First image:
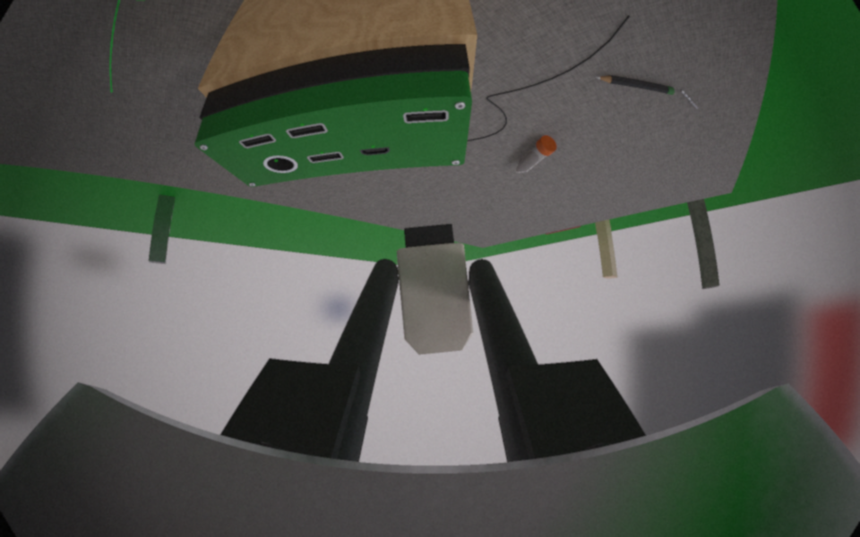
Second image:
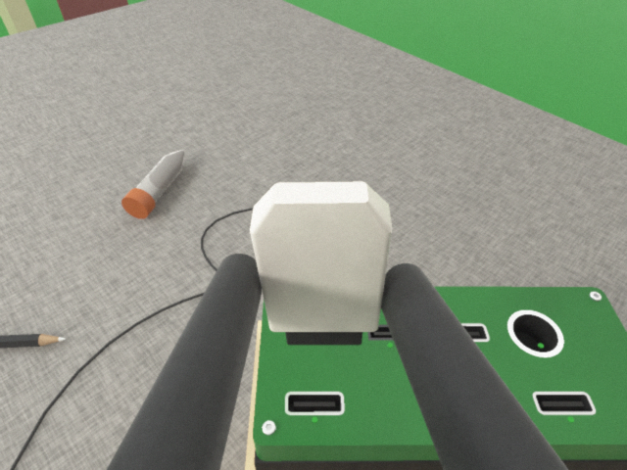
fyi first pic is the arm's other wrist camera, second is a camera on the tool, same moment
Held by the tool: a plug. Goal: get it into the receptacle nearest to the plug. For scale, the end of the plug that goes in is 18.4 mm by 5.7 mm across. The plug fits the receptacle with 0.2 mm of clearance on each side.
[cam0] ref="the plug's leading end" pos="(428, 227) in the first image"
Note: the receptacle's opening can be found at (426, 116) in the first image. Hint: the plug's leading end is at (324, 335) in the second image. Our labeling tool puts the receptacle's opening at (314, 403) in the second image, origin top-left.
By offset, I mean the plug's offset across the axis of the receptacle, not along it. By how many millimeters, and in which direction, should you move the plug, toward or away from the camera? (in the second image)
6 mm away from the camera
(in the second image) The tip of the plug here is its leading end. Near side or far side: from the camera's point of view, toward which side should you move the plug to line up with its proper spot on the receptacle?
Far side
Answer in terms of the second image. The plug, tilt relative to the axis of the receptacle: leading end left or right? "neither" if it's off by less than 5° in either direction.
neither
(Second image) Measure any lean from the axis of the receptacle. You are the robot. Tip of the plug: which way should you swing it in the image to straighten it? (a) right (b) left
b
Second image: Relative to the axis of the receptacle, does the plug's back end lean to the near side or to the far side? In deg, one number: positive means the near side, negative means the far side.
0
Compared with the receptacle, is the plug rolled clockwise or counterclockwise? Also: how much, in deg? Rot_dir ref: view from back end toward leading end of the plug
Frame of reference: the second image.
clockwise, 2°
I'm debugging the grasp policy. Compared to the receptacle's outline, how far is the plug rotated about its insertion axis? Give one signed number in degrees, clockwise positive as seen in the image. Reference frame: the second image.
2°
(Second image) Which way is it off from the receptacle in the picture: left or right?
Right
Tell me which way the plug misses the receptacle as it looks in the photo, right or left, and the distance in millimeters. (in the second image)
Right, 1 millimeter
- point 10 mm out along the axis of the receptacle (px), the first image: (426, 133)
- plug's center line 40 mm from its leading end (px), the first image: (438, 332)
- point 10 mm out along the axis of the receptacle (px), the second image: (315, 391)
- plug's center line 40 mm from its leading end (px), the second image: (320, 222)
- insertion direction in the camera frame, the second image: [-0.02, 0.68, 0.73]
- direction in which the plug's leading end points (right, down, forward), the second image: [0.03, 0.68, 0.73]
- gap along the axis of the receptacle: 58 mm
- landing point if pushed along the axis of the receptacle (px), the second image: (317, 421)
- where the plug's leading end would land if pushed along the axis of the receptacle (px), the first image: (423, 108)
